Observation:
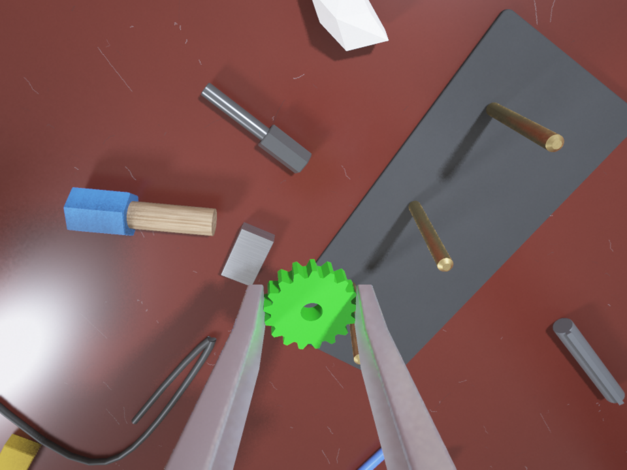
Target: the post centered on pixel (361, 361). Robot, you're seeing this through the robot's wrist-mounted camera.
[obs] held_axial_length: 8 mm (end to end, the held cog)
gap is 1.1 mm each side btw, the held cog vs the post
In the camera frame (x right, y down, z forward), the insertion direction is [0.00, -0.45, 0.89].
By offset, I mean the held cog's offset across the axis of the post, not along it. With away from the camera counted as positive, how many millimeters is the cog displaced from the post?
-40.3 mm

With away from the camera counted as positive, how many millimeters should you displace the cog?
40.3 mm

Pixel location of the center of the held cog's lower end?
(309, 298)

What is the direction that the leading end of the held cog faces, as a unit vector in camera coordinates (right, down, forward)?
[-0.10, -0.45, 0.89]

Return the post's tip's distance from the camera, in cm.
20.5 cm

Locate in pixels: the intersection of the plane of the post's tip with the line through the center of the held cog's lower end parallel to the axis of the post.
(309, 289)
